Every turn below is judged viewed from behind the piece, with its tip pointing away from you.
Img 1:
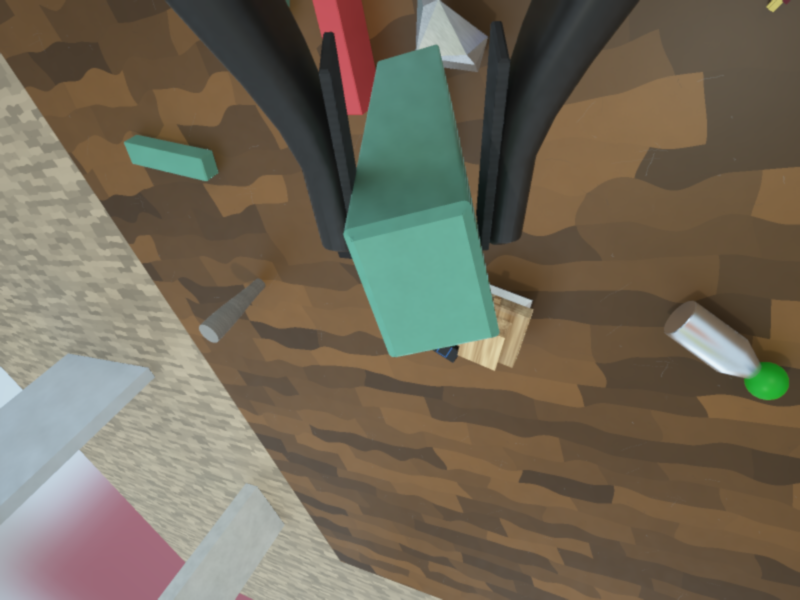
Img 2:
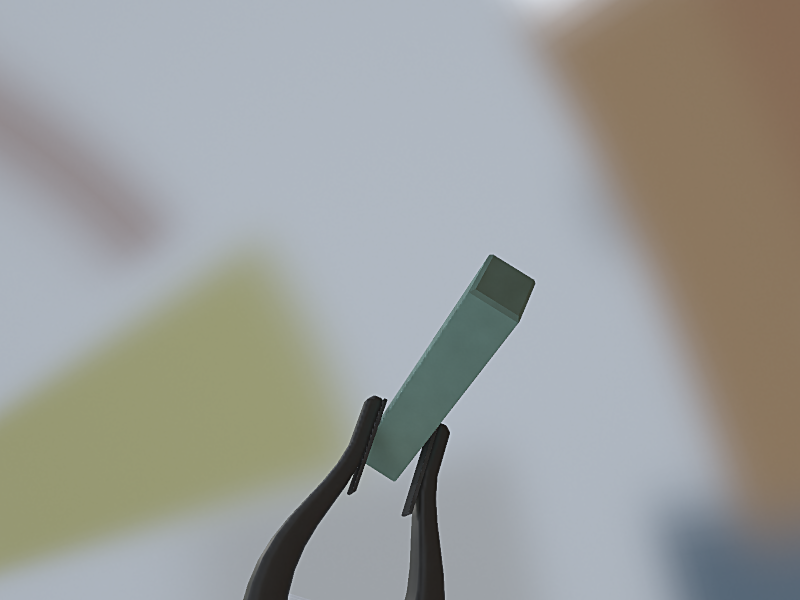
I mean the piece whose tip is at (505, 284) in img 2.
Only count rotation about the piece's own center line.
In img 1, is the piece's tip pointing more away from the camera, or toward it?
away
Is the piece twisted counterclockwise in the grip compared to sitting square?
yes
